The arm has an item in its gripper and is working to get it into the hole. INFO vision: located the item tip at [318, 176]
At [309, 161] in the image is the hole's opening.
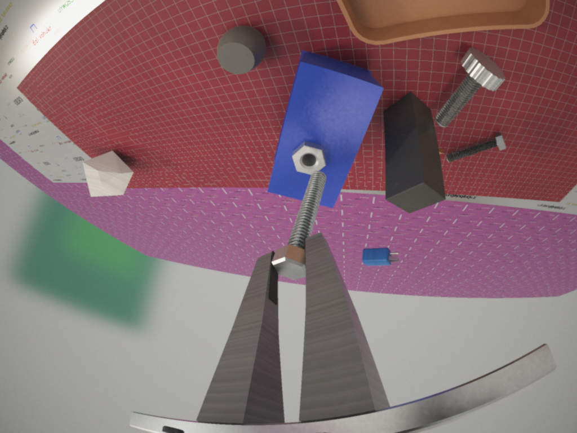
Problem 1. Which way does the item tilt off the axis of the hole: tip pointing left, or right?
right
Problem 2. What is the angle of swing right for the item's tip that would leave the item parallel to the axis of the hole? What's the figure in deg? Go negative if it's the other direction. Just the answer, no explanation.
-10
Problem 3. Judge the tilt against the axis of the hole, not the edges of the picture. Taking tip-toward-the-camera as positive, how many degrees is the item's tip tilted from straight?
5 degrees
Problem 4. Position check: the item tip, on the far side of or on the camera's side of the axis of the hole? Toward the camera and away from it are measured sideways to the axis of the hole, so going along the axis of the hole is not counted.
camera's side
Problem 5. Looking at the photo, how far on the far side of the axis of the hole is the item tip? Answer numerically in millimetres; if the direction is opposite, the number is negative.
-3.5
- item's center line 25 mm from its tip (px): [308, 210]
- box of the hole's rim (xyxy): [301, 154, 316, 167]
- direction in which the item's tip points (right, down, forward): [0.26, -0.69, 0.67]
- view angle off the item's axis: 38°
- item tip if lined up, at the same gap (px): [307, 182]
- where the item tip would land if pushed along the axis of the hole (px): [318, 156]
